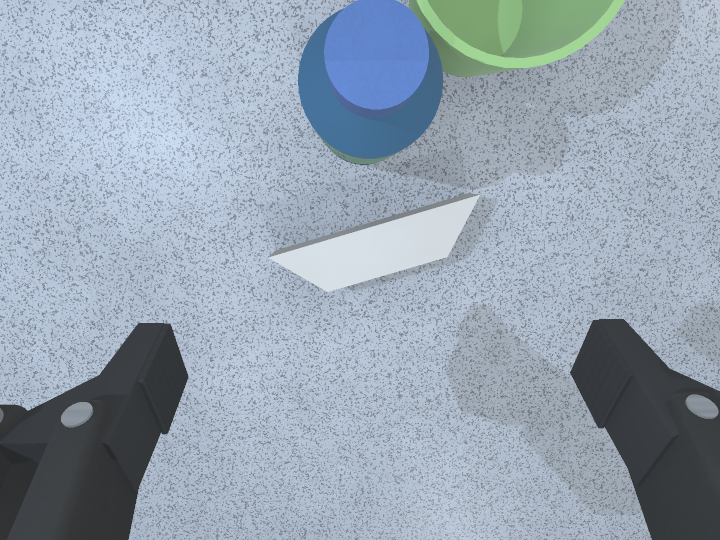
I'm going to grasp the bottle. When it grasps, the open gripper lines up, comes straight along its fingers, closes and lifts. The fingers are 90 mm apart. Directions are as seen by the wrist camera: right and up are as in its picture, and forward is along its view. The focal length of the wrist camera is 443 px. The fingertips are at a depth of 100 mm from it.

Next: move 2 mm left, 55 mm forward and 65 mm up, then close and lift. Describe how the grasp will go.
It slips out of the fingers as they lift.

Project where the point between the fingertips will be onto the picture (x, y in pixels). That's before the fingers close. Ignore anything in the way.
[368, 135]

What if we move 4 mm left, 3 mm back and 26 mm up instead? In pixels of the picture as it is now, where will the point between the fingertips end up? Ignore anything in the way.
[363, 231]

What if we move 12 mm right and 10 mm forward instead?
[429, 341]

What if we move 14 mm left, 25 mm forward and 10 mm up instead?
[329, 298]

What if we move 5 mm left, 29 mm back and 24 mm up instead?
[360, 230]

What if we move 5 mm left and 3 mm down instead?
[361, 363]

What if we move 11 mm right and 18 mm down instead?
[428, 427]

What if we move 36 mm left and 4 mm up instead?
[223, 330]
